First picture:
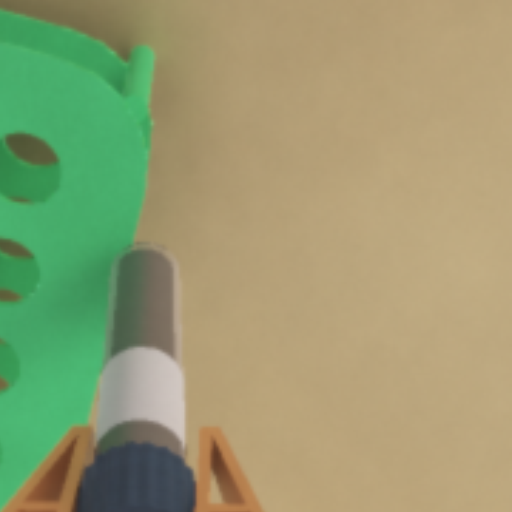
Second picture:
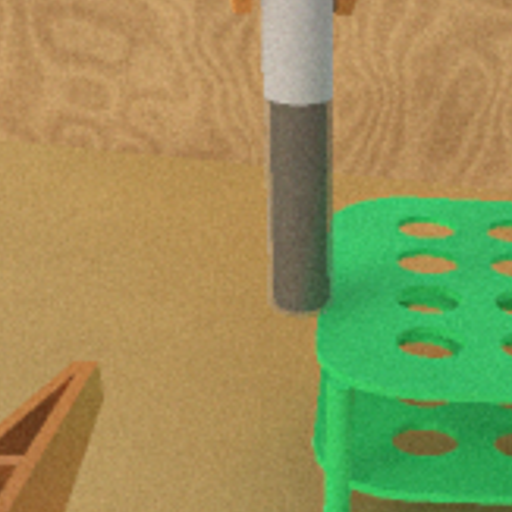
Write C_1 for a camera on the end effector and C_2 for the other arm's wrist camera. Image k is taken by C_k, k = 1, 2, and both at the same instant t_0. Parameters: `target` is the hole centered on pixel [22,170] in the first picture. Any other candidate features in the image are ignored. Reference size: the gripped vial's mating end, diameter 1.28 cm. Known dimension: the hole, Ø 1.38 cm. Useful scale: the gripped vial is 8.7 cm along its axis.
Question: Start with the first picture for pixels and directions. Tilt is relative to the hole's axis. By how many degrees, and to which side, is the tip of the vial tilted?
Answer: 2° to the left

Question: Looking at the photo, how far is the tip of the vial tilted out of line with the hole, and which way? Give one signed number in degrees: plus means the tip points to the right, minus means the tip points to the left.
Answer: -2°

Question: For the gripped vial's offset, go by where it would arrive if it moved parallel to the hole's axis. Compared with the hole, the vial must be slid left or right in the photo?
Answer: Left

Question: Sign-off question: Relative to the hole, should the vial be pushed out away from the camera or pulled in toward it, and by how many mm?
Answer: In toward the camera, 13.4 mm

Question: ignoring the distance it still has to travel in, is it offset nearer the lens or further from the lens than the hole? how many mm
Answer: further from the lens, 13.4 mm

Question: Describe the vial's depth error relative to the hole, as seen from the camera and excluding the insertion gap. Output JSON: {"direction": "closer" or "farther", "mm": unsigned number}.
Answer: {"direction": "farther", "mm": 13.4}
